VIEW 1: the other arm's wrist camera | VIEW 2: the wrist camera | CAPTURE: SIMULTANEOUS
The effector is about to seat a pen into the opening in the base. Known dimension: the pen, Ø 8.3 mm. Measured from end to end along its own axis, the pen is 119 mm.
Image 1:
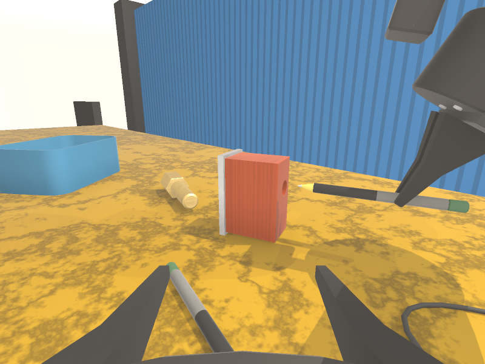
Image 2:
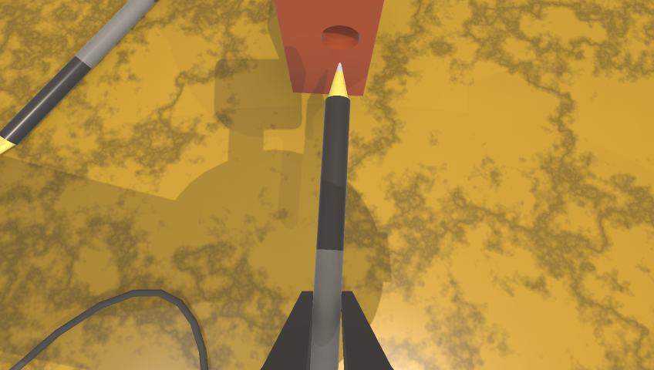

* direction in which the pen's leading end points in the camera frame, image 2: [0.06, -0.98, 0.21]
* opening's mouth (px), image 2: (340, 38)
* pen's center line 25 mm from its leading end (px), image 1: (327, 189)
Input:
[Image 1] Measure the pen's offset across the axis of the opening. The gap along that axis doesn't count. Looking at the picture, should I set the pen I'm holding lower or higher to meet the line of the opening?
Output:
lower
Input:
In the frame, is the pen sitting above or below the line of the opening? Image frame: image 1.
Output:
Above
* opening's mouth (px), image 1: (284, 187)
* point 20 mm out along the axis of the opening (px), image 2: (337, 90)
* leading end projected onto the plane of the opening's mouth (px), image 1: (284, 183)
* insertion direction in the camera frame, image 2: [0.06, -0.98, 0.21]
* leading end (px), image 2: (339, 63)
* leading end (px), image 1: (298, 185)
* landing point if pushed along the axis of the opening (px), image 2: (341, 32)
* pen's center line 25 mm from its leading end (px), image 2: (336, 134)
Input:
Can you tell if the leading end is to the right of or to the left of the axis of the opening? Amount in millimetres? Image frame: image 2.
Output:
0 mm
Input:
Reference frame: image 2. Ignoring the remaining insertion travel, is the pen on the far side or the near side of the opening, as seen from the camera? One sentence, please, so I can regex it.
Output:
It is on the near side.
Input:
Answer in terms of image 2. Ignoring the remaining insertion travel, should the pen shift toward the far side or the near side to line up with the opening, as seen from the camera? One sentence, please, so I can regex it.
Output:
It should shift toward the far side.
